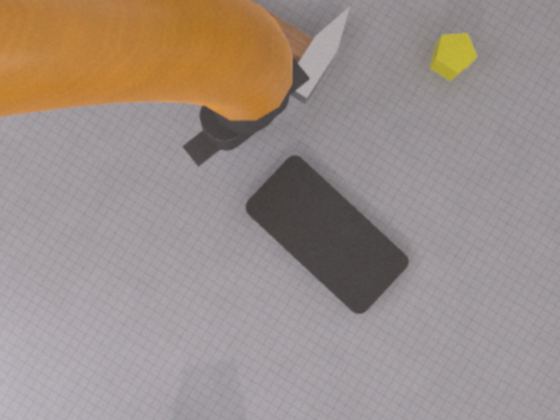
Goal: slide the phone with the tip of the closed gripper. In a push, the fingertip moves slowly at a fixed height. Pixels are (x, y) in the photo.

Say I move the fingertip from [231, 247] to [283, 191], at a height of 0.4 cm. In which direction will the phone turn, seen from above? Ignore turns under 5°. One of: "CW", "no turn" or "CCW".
CW
